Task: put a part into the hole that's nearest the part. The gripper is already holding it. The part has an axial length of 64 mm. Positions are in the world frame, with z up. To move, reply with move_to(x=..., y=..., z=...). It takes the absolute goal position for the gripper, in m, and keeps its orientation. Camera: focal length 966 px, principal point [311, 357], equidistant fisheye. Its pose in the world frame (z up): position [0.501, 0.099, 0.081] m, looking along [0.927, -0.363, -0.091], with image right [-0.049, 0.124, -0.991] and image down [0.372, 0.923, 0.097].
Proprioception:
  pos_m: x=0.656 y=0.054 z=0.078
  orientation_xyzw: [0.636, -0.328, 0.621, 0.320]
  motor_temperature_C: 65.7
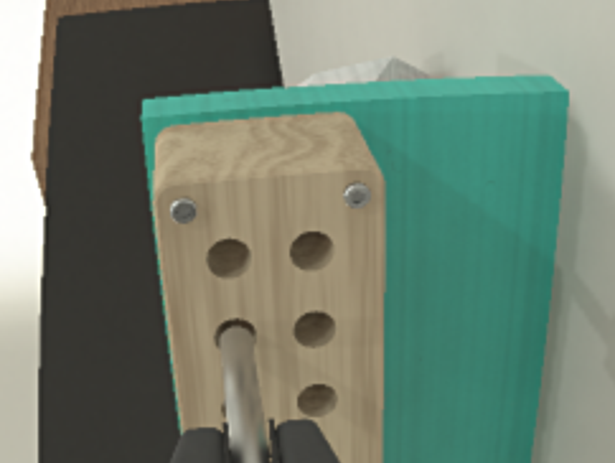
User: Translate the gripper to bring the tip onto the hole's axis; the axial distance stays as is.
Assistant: move_to(x=0.656, y=0.054, z=0.078)
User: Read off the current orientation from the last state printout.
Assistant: [0.636, -0.328, 0.621, 0.320]
